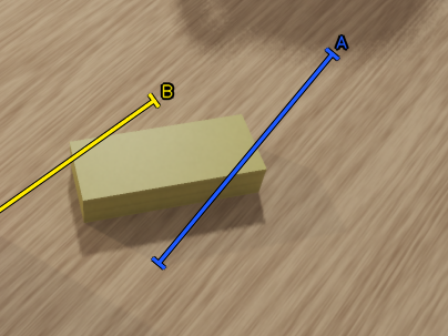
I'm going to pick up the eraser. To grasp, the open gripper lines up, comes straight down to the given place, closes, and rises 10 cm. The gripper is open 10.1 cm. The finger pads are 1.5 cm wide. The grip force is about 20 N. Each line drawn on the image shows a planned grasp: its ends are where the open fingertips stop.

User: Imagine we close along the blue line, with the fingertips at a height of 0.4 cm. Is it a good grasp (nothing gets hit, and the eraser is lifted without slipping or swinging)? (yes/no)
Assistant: no
